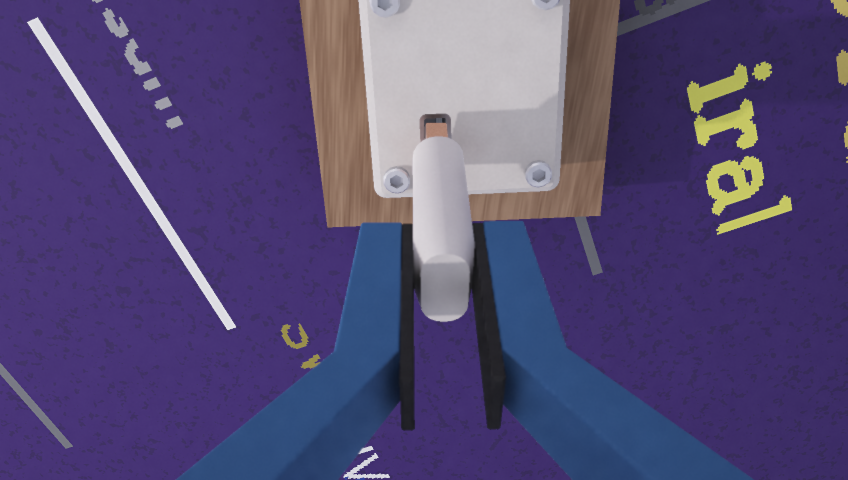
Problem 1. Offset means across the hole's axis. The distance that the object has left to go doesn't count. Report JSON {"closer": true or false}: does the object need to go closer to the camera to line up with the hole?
{"closer": false}
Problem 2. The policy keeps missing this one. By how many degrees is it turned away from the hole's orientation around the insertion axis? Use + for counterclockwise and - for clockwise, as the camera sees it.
-2°
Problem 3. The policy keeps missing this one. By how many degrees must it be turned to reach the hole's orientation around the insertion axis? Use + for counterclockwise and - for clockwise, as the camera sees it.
2°
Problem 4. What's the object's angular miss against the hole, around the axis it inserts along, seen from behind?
2 degrees clockwise
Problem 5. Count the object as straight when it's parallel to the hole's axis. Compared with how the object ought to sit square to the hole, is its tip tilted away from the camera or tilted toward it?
Toward it
